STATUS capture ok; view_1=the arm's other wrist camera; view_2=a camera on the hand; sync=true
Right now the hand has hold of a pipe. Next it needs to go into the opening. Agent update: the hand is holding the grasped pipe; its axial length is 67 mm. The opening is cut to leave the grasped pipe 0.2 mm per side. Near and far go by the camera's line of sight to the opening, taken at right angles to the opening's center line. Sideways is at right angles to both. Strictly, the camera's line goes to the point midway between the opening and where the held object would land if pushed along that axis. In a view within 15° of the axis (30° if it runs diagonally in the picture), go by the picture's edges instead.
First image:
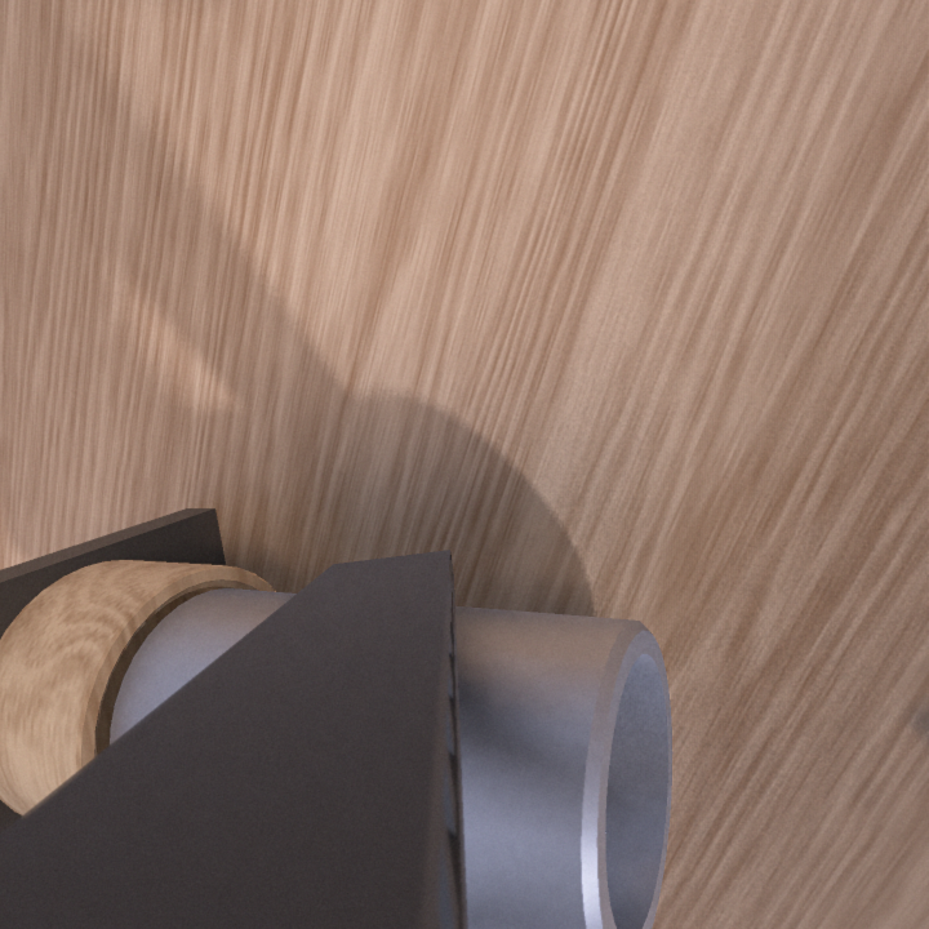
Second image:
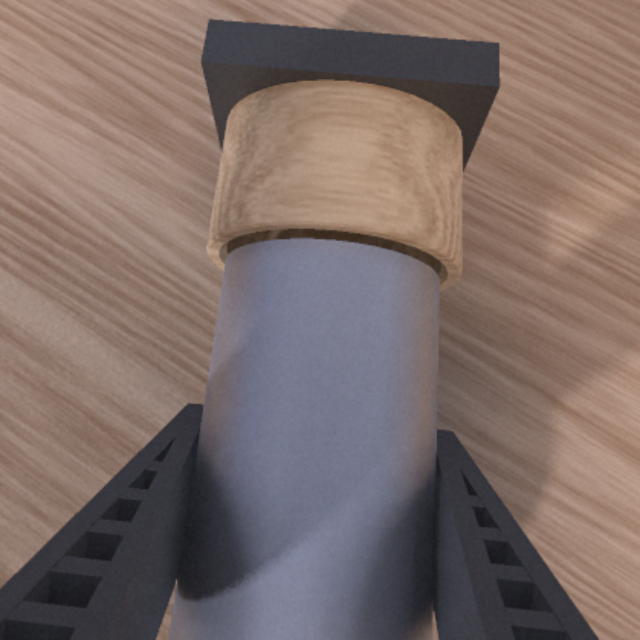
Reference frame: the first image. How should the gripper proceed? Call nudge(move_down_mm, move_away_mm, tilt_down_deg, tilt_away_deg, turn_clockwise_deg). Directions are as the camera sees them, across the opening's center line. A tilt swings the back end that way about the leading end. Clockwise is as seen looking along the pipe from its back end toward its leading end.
nudge(0.0, -0.1, 0, 0, 0)
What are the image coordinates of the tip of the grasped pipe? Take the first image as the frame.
(216, 705)
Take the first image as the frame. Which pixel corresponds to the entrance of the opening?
(211, 705)
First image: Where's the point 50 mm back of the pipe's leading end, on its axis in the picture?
(505, 761)
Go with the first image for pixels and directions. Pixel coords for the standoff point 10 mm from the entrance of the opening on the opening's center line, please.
(258, 714)
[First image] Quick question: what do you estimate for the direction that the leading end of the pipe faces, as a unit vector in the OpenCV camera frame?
[-0.88, 0.03, 0.47]
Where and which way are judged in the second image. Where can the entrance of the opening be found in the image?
(332, 267)
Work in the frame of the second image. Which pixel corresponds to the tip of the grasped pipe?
(331, 274)
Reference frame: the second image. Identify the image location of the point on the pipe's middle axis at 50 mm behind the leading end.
(302, 621)
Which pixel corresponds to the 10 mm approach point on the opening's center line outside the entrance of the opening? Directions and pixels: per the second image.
(327, 326)
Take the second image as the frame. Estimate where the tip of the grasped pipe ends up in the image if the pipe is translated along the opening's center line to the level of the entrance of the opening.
(332, 267)
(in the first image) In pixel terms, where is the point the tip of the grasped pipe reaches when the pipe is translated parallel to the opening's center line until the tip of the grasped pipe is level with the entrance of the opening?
(211, 704)
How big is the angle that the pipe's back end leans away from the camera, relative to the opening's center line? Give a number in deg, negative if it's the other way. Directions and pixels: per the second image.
0
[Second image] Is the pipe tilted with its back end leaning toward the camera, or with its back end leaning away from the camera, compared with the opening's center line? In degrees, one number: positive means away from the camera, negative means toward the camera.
0
